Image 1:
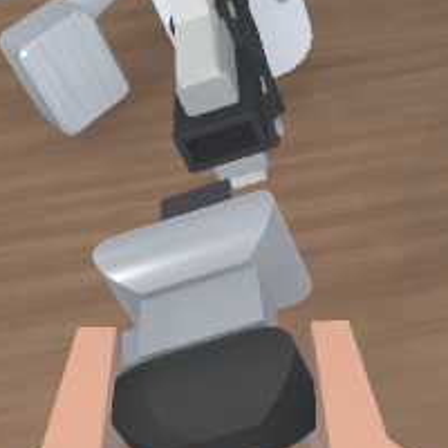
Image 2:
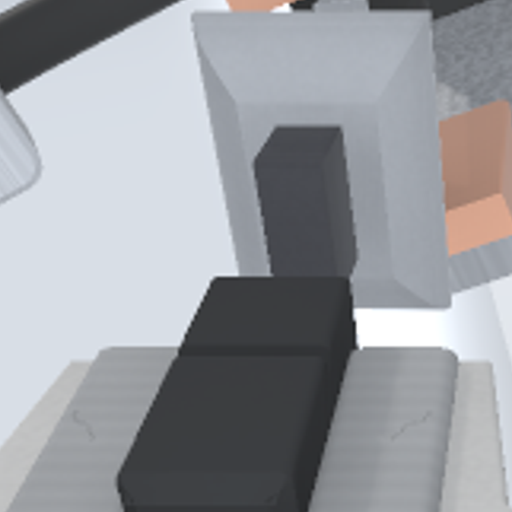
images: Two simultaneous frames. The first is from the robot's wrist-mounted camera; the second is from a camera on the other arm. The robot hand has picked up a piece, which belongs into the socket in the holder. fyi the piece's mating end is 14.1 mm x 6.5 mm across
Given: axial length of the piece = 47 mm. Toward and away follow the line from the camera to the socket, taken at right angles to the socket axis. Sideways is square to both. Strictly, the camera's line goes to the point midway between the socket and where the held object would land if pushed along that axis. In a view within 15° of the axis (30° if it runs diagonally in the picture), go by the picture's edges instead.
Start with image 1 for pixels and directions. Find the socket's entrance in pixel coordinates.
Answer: (222, 144)
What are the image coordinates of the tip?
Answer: (200, 199)
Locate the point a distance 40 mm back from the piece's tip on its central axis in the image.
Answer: (215, 404)
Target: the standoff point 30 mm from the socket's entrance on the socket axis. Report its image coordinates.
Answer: (228, 256)
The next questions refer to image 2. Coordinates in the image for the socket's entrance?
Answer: (296, 372)
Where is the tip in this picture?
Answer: (297, 236)
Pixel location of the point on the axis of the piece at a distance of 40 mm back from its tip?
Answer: (369, 95)
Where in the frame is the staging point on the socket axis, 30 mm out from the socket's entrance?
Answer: (347, 215)
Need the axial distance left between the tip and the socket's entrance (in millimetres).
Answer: 16.7 mm
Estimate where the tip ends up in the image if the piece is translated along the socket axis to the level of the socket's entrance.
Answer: (261, 328)
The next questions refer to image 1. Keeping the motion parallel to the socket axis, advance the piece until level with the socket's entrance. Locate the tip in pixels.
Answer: (199, 142)
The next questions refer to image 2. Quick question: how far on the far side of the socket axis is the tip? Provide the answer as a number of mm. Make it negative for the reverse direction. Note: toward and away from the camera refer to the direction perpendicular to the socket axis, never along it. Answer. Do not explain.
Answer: -3.0
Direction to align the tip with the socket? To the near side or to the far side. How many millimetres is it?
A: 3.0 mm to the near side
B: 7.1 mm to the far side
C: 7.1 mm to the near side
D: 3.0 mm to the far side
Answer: D
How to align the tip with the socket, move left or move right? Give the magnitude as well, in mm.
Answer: Right, 3.9 mm
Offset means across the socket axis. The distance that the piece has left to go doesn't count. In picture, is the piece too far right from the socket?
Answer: No
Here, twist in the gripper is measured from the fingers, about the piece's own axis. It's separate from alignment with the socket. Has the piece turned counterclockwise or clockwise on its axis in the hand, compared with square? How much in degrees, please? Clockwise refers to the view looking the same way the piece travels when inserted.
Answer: Counterclockwise, 19°
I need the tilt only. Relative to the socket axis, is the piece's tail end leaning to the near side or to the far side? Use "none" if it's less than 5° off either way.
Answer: none
